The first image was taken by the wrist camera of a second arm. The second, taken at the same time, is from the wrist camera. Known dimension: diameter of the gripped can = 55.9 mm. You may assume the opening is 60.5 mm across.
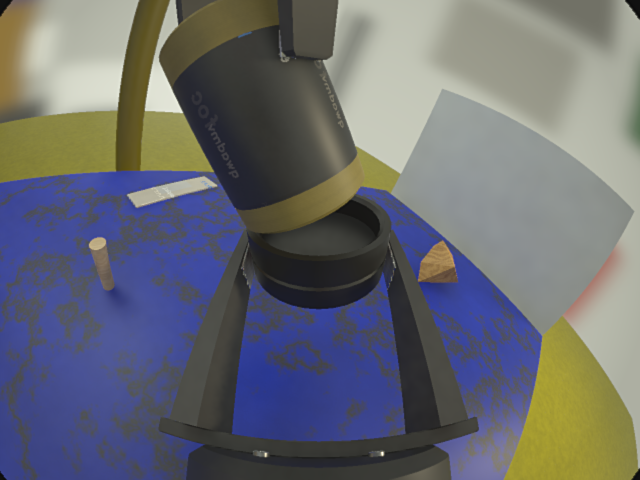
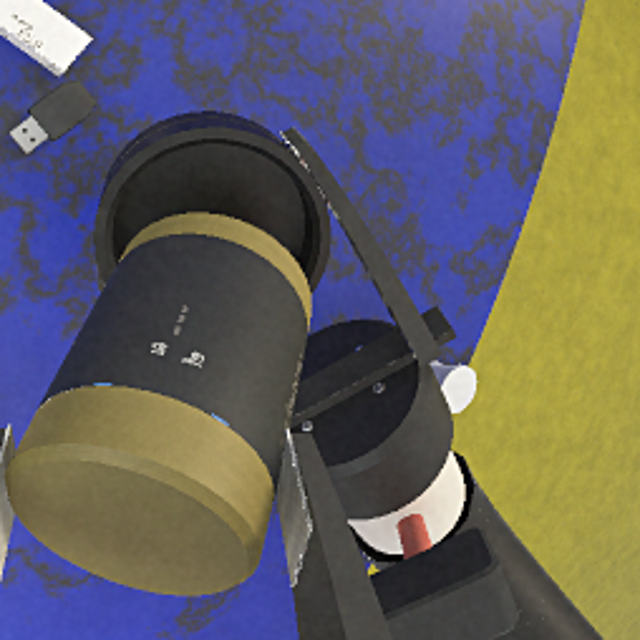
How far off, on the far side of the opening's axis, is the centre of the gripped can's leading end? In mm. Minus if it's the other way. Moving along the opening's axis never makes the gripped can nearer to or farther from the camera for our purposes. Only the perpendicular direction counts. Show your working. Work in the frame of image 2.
Image 2: leading end at (214, 293), opening at (214, 244)
Image 1: leading end at (303, 197), opening at (318, 215)
Let g be the gap along the axis, d the offset away from image 2's camera, and s the offset to the right in image 2
s ≈ -2.8 mm
In image 2 it looks 13.9 mm out along the axis: 0.38 g + 0.92 d + 0.02 s = 13.9
In image 1 it looks 8.0 mm out along the axis: 0.88 g - 0.43 d - 0.19 s = 8.0
Solving: g = 13.2 mm, d = 9.7 mm
So: 9.7
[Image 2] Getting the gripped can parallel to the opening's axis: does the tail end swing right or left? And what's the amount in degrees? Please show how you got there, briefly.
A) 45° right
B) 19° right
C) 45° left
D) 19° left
Leading end at (214, 293)
50 mm back along its center line: (165, 426)
If it were straight, that would be at (232, 397)
The difference has a component of 72.9 px left
At about 4.44 px/mm, that's 72.9 / 4.44 = 16.4 mm
Its tail end leans asin(16.4 / 50) = 19° that way, so its leading end points right
So: B
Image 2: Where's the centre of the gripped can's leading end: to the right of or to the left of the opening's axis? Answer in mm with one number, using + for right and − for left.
-2.8
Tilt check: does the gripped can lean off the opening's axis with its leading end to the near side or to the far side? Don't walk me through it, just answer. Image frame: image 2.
near side
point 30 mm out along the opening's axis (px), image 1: (318, 155)
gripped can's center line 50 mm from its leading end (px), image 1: (254, 90)
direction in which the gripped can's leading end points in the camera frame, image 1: [0.36, 0.77, 0.53]
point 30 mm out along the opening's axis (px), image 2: (224, 288)
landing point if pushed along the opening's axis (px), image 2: (210, 274)
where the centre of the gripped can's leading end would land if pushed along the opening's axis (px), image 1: (304, 223)
